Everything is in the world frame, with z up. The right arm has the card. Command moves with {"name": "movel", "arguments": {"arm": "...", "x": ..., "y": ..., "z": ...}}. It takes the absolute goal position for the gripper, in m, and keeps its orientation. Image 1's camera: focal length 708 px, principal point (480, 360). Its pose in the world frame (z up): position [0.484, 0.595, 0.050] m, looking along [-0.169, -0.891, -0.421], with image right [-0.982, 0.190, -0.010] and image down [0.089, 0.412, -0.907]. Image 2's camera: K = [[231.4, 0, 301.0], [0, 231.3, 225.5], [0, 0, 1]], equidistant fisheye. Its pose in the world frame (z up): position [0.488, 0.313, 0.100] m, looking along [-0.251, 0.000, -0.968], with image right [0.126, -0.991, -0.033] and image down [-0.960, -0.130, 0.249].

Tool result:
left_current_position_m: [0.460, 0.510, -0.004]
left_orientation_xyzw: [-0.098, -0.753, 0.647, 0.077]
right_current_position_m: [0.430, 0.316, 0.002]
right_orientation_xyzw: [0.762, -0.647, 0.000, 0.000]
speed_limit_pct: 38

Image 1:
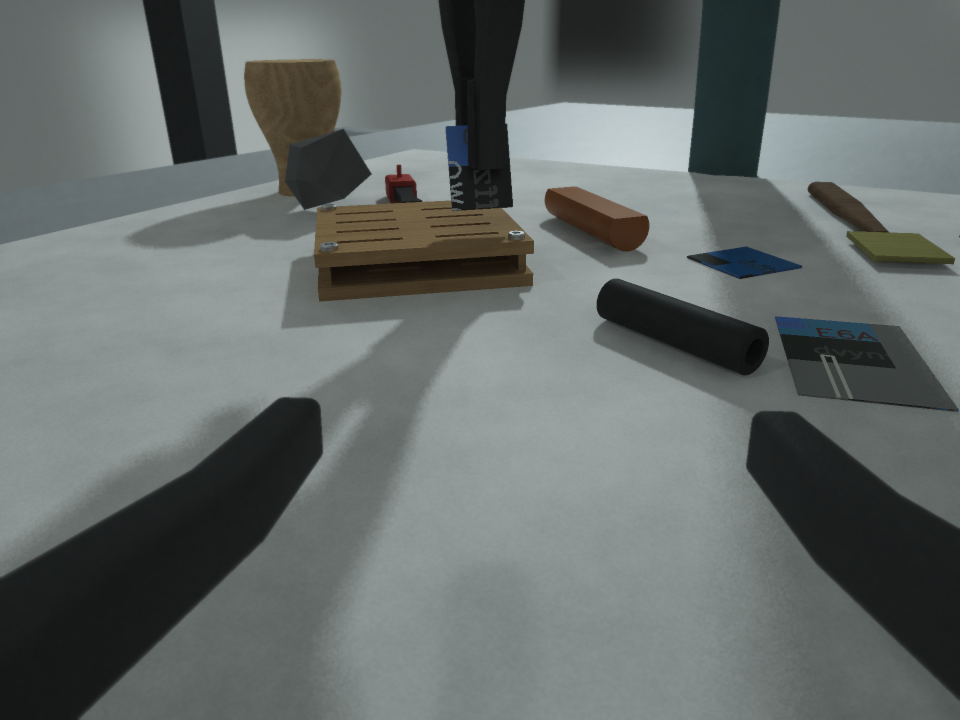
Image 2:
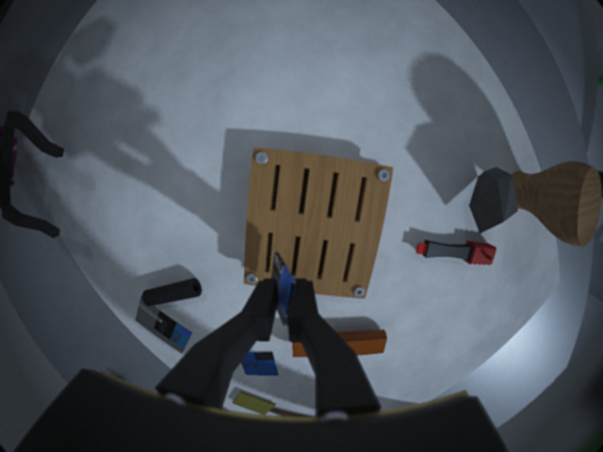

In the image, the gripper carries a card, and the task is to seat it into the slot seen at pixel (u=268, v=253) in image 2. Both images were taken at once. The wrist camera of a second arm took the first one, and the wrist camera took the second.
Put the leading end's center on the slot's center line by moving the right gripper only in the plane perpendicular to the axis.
{"name": "movel", "arguments": {"arm": "right", "x": 0.437, "y": 0.321, "z": 0.002}}
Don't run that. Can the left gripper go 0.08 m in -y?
{"name": "movel", "arguments": {"arm": "left", "x": 0.460, "y": 0.430, "z": -0.004}}
